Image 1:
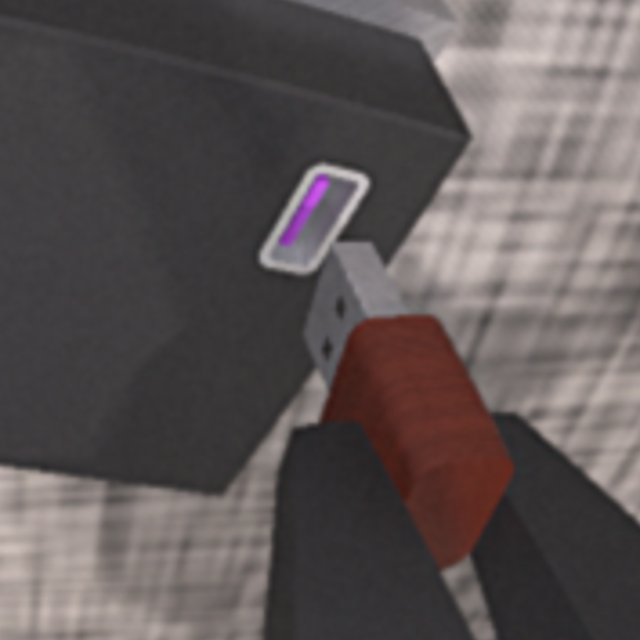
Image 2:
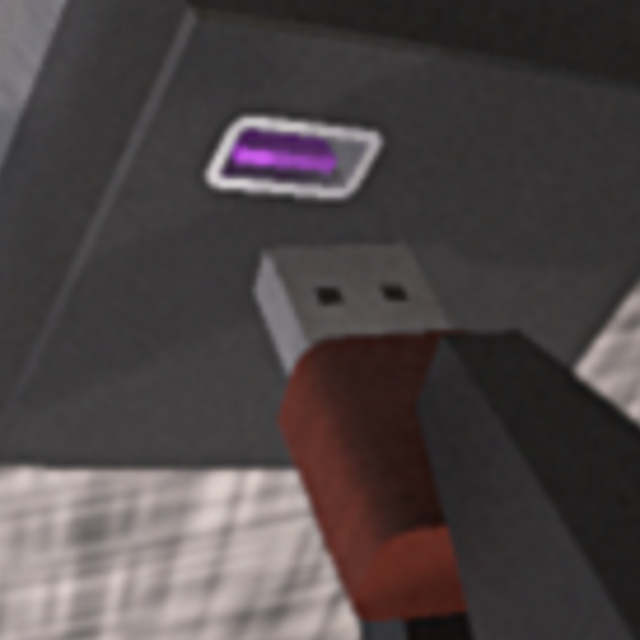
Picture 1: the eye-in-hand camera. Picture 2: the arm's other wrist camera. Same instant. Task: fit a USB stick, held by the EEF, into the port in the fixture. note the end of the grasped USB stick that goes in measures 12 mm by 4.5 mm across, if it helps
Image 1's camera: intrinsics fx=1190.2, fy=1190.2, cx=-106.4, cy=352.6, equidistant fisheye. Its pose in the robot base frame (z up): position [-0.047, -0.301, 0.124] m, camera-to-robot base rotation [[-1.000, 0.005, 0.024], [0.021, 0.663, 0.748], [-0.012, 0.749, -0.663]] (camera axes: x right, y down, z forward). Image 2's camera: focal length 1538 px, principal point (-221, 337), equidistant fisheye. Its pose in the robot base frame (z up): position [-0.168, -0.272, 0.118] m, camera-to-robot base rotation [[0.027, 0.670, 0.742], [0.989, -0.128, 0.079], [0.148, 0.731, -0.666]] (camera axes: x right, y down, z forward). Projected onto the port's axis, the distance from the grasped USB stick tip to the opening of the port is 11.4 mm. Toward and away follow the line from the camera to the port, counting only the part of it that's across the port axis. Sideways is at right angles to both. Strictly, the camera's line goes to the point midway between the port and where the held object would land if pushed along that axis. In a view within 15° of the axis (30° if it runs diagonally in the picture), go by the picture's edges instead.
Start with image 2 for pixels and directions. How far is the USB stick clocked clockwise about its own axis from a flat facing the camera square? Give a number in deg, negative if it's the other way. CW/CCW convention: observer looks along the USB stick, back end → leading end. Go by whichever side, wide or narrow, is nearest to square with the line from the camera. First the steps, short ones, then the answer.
Across its leading end, its midline runs from (258, 269) to (400, 263)
Square to the camera, that would run from (261, 300) to (400, 231)
So it's rolled about 32° clockwise
Final answer: 32
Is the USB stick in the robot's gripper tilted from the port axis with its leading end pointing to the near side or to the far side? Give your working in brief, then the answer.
Leading end at (330, 266)
20 mm back along its center line: (420, 462)
If it were straight, that would be at (435, 473)
The difference has a component of 15.5 px to the near side
At about 7.09 px/mm, that's 15.5 / 7.09 = 2.2 mm
Its back end leans asin(2.2 / 20) = 6° that way, so its leading end points to the far side
Final answer: Far side
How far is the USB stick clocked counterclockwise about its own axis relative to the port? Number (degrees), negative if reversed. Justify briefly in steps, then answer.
Across its leading end, its midline runs from (258, 269) to (400, 263)
Matched to the port, that would run from (263, 256) to (395, 276)
So it's rolled about 13° counterclockwise
Final answer: 13
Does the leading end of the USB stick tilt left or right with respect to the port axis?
Right
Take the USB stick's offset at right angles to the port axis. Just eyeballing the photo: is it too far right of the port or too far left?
It's too far left.
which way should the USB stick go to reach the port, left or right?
right
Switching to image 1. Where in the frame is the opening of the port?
(312, 221)
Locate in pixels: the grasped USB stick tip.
(335, 288)
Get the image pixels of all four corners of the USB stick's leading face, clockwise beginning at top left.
(329, 240), (371, 239), (341, 332), (301, 334)
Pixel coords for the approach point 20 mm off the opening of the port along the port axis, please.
(359, 364)
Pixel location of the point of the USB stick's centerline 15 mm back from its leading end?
(388, 397)
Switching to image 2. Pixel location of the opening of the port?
(295, 158)
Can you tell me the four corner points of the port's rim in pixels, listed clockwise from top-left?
(242, 125), (371, 141), (344, 189), (216, 176)
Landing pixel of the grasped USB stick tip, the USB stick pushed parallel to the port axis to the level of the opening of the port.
(277, 166)
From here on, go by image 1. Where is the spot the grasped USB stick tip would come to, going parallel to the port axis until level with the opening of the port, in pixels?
(309, 210)
